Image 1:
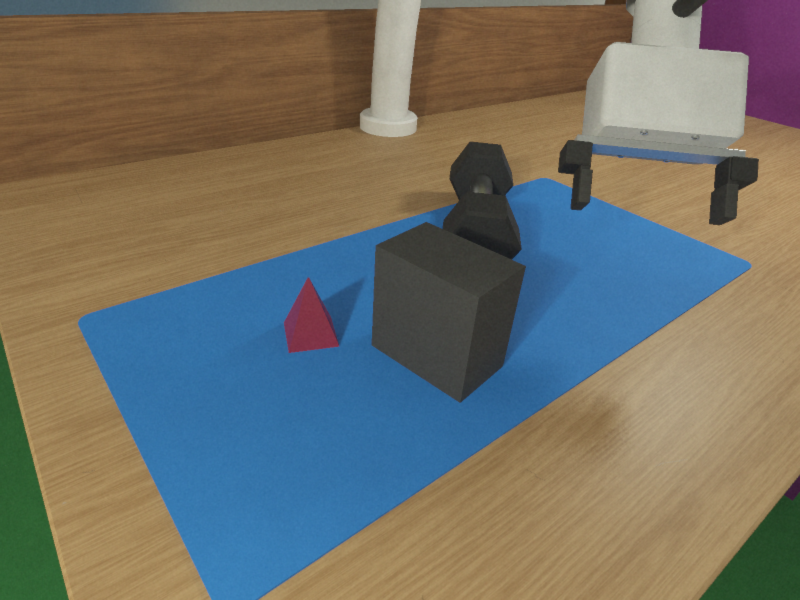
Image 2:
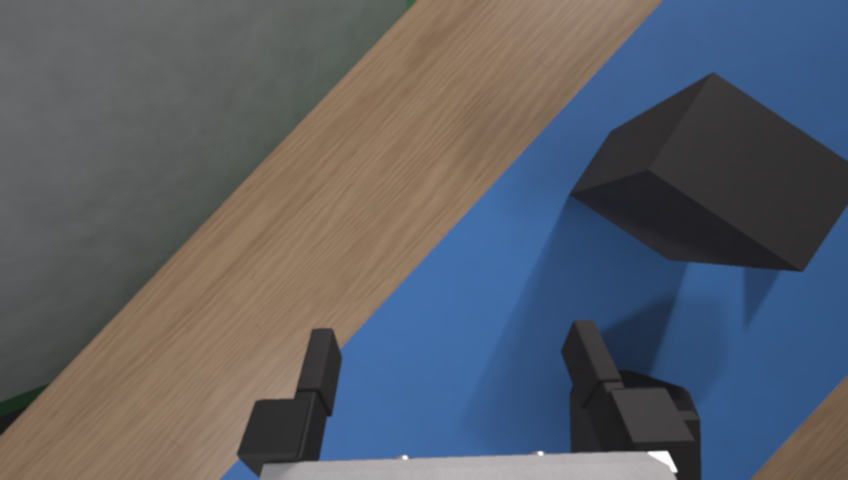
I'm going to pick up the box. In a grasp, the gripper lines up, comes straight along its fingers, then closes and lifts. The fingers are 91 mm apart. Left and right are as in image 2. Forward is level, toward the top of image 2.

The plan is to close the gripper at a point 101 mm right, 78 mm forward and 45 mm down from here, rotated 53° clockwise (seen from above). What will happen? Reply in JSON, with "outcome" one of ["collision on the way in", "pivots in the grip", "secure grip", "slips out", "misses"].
{"outcome": "collision on the way in"}
